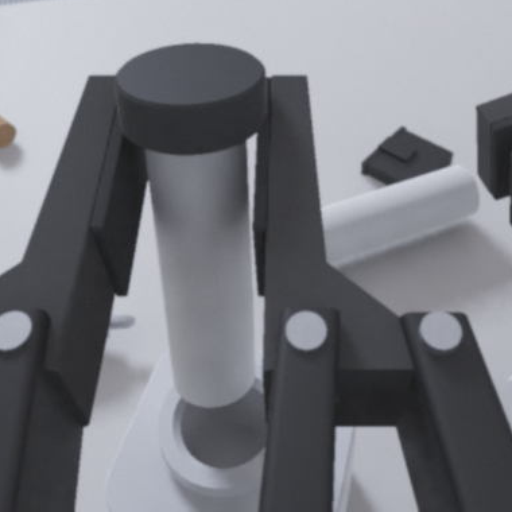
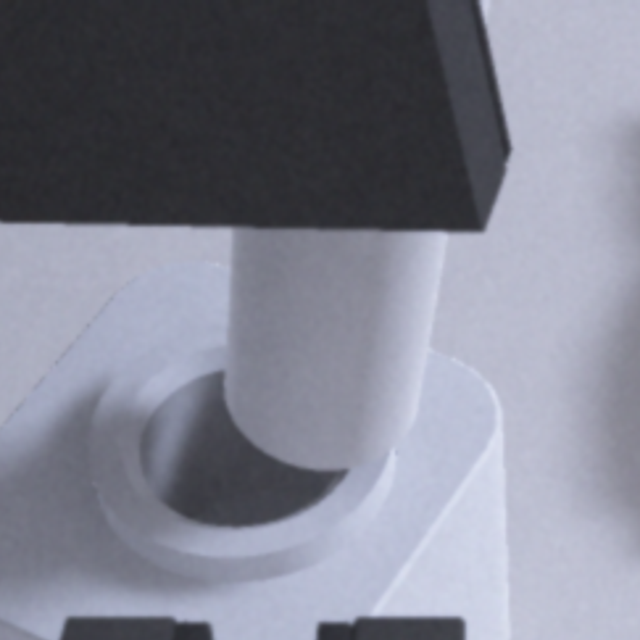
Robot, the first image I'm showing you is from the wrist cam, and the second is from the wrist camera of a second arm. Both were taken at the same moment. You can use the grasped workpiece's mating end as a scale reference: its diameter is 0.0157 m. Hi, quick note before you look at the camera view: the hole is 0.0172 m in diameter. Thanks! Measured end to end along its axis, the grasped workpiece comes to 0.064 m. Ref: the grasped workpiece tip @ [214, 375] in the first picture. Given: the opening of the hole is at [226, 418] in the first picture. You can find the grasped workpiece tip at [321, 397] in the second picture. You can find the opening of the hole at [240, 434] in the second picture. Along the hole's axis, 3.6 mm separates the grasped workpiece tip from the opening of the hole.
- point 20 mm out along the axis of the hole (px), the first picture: [219, 357]
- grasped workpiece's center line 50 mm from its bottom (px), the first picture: [196, 151]
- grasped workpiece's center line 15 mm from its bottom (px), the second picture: [335, 274]
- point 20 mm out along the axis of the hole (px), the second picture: [206, 261]
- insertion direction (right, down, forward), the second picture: [0.00, 0.52, 0.85]
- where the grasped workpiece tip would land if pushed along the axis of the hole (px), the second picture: [325, 426]
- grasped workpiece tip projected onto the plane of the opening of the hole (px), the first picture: [216, 386]
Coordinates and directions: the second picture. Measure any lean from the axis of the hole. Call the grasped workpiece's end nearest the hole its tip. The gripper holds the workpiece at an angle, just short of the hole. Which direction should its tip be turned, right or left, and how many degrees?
Right, 9 degrees
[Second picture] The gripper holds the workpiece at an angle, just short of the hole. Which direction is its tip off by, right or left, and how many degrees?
Left, 9 degrees
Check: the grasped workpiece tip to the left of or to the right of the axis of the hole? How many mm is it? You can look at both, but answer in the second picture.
right, 7 mm
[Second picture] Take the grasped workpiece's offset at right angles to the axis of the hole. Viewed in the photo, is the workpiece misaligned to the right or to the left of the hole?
Right
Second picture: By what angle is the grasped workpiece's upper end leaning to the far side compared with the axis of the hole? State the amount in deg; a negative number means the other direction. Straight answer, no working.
-4
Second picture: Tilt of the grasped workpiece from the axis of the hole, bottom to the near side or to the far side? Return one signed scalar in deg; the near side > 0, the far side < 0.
-4
